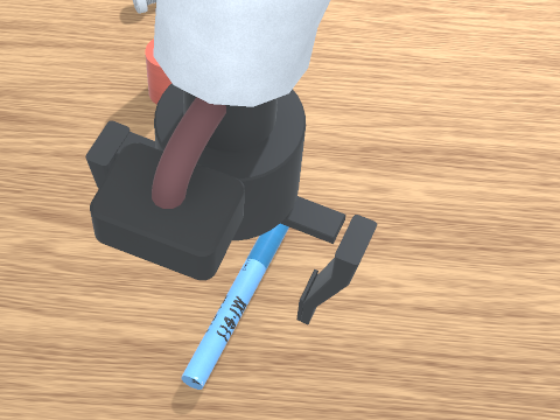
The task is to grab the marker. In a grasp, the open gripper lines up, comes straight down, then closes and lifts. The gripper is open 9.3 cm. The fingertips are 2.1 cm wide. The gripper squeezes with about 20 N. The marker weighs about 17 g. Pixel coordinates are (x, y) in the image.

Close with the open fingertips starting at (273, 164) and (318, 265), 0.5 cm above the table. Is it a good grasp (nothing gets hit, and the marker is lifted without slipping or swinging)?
No
